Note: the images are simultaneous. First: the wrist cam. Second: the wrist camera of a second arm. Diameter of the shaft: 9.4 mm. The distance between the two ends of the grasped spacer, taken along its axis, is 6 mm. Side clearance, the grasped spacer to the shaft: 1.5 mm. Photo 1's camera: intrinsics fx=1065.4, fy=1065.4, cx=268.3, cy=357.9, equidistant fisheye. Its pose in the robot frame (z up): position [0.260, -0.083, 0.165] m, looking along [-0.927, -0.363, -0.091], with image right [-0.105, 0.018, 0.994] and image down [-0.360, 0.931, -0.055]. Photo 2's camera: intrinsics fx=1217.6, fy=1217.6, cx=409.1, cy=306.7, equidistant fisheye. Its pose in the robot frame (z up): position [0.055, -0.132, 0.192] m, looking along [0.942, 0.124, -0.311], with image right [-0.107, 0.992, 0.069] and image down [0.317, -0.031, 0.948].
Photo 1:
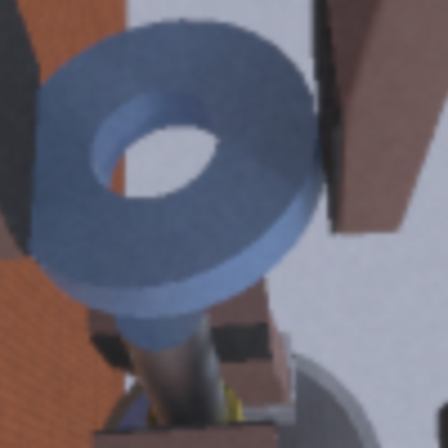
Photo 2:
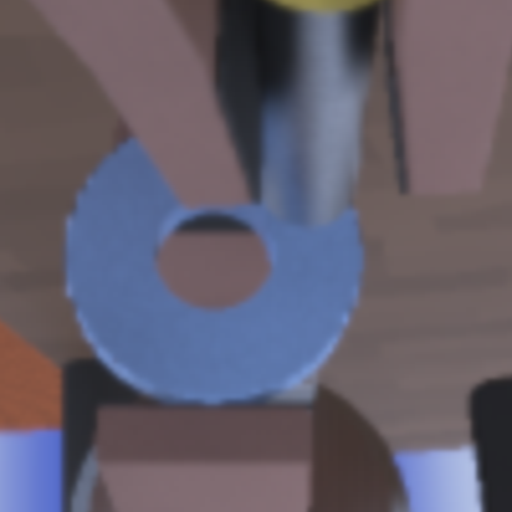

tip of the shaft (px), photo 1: (159, 308)
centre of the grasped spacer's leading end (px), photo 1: (169, 177)
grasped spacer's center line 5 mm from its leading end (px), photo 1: (156, 148)
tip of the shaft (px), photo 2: (307, 183)
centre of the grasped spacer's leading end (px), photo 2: (214, 251)
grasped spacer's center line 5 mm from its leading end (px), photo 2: (213, 264)
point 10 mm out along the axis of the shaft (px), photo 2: (305, 229)
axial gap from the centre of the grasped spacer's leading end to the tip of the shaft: 10.2 mm
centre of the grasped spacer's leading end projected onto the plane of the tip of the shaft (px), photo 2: (209, 205)
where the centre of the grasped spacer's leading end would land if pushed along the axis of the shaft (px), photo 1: (181, 226)
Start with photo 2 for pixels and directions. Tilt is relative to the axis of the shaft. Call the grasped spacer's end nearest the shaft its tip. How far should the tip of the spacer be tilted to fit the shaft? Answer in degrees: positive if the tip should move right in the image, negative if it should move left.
-3°
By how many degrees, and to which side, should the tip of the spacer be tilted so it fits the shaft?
3° to the left
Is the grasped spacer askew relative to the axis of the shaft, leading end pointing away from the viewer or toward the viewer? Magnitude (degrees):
toward, 9°
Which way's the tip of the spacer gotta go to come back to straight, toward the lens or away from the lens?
Away
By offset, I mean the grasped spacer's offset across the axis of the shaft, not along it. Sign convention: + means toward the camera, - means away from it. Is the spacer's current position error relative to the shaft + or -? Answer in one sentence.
The error is +.
